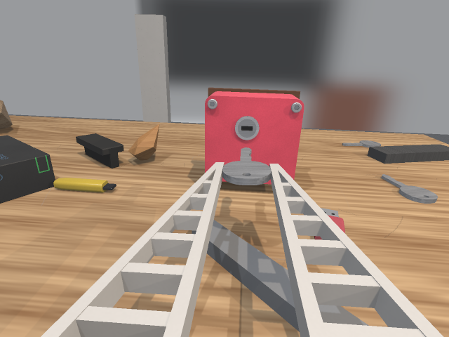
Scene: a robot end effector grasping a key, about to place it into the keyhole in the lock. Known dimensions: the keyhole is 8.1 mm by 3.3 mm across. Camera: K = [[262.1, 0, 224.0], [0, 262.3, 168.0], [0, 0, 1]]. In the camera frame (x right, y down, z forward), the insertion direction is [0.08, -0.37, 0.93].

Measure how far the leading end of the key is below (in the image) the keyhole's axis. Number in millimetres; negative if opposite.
8.5
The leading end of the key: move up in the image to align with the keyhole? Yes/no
Yes
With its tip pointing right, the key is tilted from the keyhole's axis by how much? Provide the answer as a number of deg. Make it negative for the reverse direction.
0
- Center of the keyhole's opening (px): (247, 128)
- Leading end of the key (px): (246, 149)
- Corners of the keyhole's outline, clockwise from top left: (241, 125), (252, 126), (252, 130), (241, 130)
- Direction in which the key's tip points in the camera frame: [0.08, -0.37, 0.93]
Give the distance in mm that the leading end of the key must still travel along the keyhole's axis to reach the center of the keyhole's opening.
Can't tell exactly from nearly end-on: probably 10 to 30 mm. A side view would settle it.
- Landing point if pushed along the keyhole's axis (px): (246, 139)
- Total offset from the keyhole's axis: 8.5 mm
